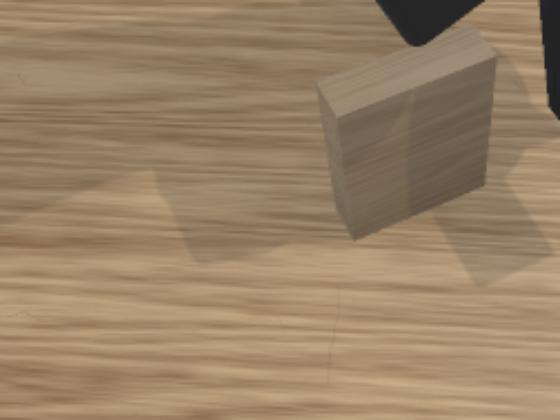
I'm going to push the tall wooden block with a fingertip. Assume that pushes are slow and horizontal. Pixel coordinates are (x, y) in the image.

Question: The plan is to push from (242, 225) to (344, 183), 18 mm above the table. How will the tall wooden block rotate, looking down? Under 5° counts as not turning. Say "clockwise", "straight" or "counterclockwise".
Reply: straight
